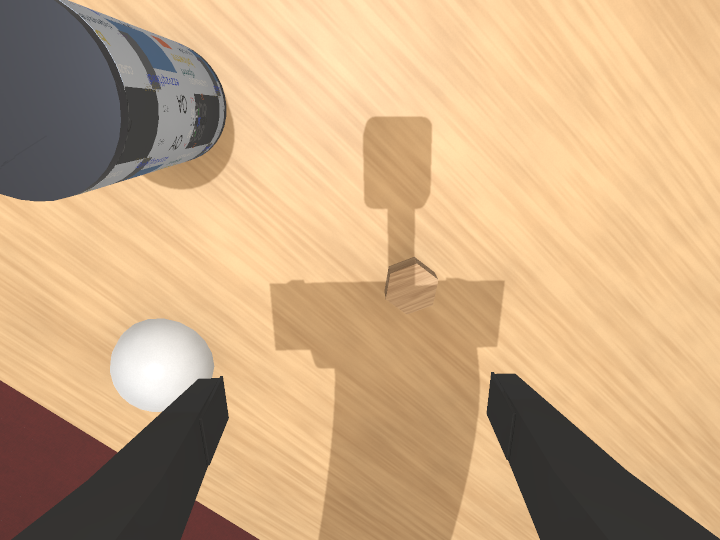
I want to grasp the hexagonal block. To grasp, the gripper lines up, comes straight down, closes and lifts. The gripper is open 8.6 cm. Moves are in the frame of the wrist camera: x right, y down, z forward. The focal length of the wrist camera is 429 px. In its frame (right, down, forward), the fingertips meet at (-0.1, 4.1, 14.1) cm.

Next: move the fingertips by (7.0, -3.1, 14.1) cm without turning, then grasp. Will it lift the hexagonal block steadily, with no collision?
No
